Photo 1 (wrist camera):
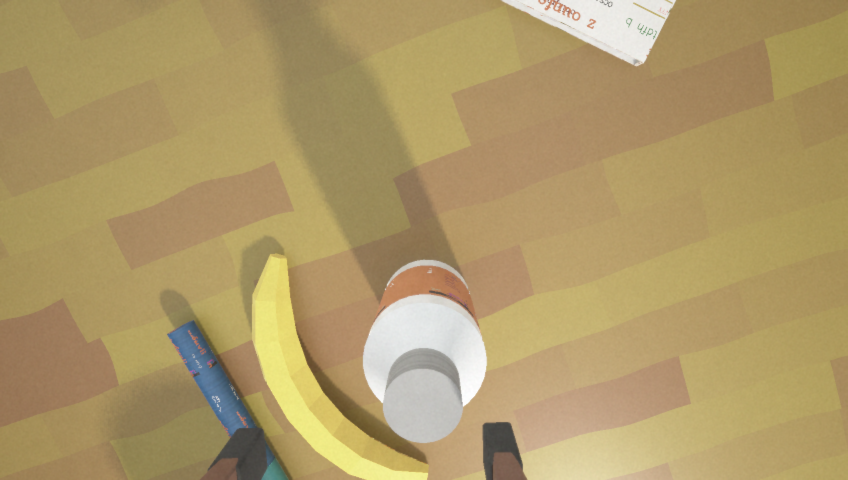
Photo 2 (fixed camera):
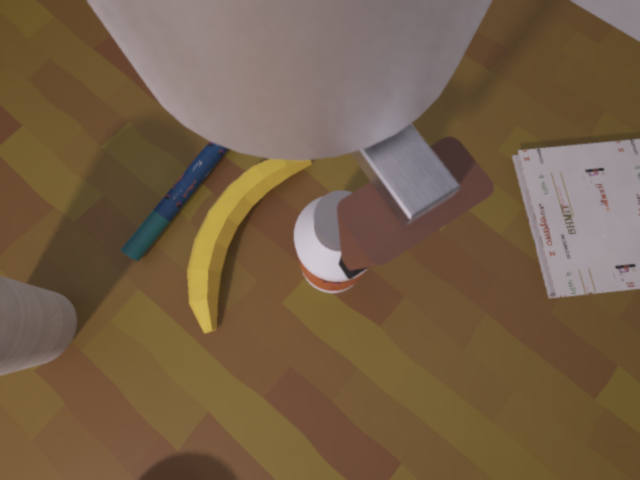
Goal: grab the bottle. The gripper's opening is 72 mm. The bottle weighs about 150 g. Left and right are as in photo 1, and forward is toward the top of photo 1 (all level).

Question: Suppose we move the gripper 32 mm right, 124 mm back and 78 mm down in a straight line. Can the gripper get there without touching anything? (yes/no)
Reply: yes
